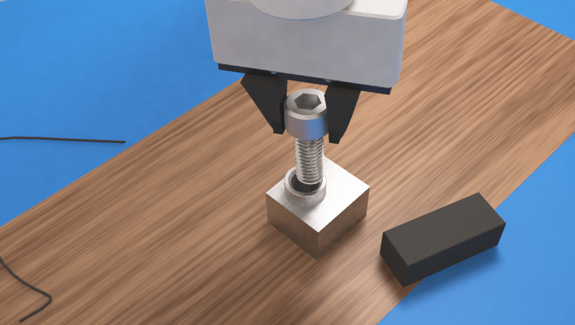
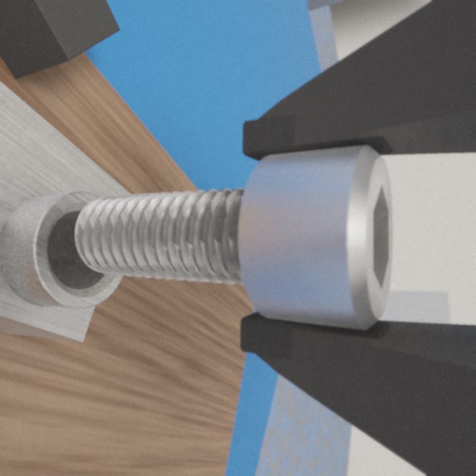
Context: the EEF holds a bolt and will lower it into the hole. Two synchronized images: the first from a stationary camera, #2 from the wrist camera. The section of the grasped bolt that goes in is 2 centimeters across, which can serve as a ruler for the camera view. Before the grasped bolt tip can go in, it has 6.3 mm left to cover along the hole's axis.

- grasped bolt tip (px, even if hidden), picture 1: (310, 175)
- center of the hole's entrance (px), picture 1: (305, 179)
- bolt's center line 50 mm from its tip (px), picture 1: (308, 121)
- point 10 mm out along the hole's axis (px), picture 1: (305, 170)
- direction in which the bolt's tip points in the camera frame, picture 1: [0.05, 0.71, 0.70]
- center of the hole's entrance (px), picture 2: (87, 249)
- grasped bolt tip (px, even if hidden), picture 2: (105, 234)
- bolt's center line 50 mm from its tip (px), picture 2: (289, 236)
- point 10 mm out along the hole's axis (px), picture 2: (116, 248)
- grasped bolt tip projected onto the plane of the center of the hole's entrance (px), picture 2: (87, 235)
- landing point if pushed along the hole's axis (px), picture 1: (310, 180)
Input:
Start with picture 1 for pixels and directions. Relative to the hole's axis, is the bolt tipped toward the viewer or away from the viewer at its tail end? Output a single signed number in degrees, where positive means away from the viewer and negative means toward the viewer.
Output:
4
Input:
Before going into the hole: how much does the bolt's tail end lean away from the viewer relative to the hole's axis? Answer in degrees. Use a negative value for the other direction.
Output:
4
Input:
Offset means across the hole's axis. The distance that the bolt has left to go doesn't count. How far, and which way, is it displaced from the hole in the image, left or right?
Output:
3.4 mm right
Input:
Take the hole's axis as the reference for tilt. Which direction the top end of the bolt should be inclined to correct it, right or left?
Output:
It should be inclined to the right.
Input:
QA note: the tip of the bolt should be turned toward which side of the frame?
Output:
Left
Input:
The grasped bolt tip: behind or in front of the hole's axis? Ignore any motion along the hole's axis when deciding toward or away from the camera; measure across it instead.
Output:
in front
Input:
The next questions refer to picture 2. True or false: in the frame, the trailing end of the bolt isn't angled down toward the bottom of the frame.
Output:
False
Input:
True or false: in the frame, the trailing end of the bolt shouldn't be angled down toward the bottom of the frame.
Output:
True
